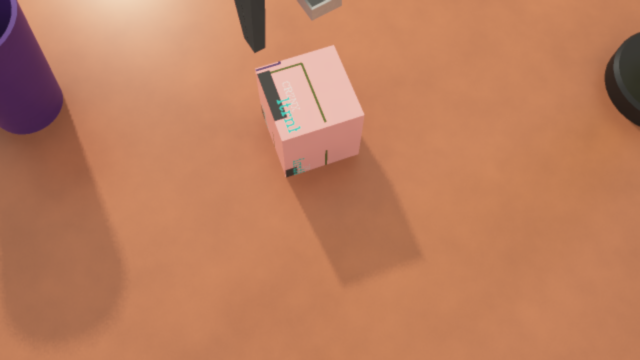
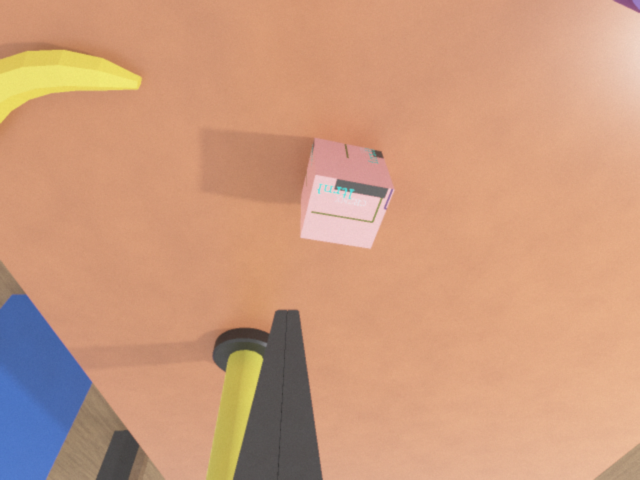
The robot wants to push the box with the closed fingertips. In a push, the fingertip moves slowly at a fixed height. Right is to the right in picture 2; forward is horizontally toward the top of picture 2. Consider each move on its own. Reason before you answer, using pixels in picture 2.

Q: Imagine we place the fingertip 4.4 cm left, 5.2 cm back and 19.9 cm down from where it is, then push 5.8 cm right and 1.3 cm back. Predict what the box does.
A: Center of mass: (342, 192)
Path: (252, 179) to (316, 190)
Looking along the push, its line passes 1.8 cm right of the center of mass.
Pushing on the right turns it counterclockwise.
Answer: It slides, and turns counterclockwise by about 20° (seen from above).

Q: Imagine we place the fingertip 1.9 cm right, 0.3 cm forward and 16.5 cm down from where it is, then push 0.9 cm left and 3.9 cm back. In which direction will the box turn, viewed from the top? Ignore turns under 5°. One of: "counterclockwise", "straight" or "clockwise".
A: Center of mass: (342, 192)
Path: (321, 138) to (311, 182)
Looking along the push, its line passes 2.9 cm right of the center of mass.
Pushing on the right turns it counterclockwise.
Answer: counterclockwise
